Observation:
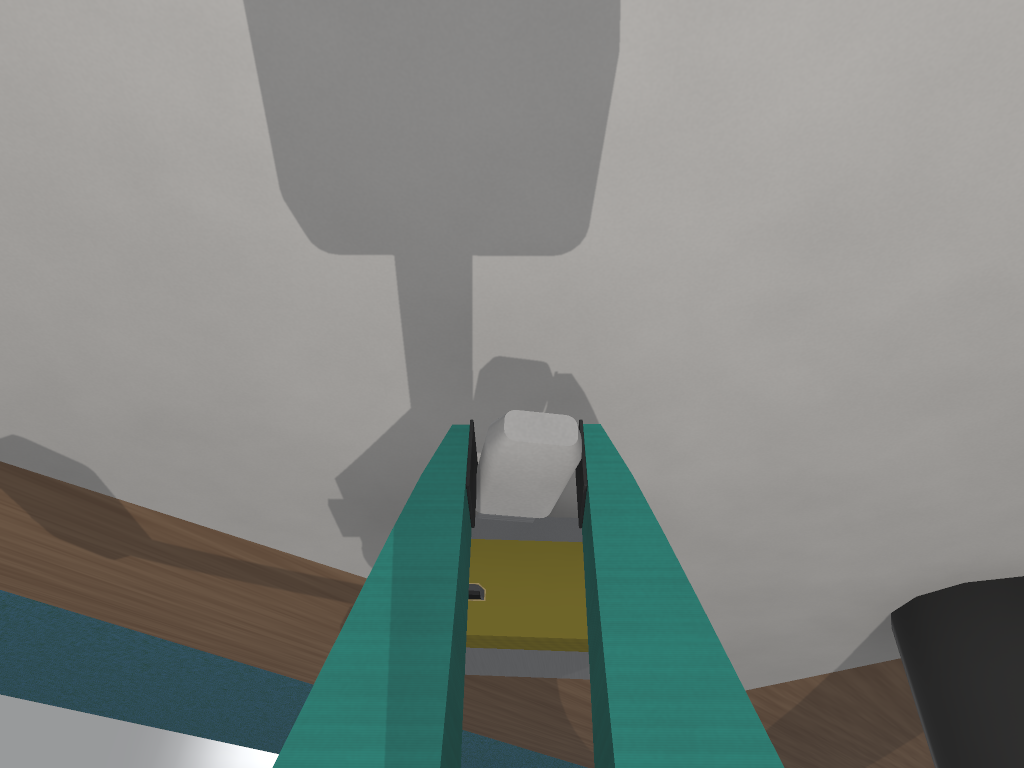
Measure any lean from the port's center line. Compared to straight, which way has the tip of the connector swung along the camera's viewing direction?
Away from the camera
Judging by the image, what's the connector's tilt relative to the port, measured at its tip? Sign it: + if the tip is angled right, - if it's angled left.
-9.7°
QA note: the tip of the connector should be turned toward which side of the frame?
Right
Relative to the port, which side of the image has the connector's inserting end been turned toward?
Left
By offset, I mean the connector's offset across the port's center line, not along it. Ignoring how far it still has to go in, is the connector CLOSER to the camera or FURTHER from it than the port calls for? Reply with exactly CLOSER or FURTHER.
CLOSER
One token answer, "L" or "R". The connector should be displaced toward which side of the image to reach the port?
L
